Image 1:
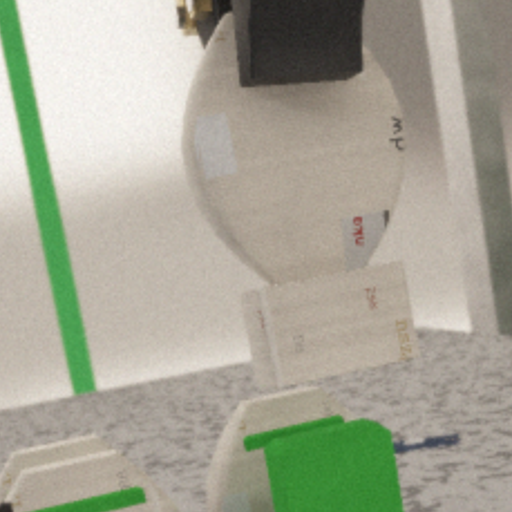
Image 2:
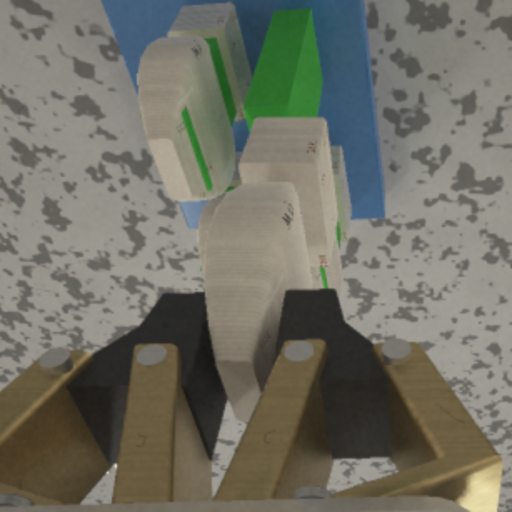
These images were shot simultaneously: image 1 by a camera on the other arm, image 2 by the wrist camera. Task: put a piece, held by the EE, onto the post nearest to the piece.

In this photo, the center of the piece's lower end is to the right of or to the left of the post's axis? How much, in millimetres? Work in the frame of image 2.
6.7 mm right

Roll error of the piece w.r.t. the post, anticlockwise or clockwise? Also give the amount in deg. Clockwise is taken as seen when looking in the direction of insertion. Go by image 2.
3° clockwise

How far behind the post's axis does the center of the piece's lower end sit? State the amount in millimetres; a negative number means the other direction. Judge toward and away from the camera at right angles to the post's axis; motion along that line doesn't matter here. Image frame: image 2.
-4.5

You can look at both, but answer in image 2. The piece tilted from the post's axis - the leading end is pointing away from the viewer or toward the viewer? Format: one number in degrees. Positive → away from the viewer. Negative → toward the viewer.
-1
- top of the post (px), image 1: x=324, y=430
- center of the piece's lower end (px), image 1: x=337, y=371
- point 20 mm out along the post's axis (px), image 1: x=307, y=331
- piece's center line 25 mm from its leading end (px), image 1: x=312, y=241
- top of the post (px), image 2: x=274, y=152
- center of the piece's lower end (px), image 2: x=298, y=171
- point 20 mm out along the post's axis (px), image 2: x=263, y=198
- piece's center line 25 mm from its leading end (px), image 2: x=282, y=237
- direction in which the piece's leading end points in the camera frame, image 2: [0.04, -0.75, 0.66]
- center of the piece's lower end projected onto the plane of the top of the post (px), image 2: x=303, y=144
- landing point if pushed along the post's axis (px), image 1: x=347, y=432
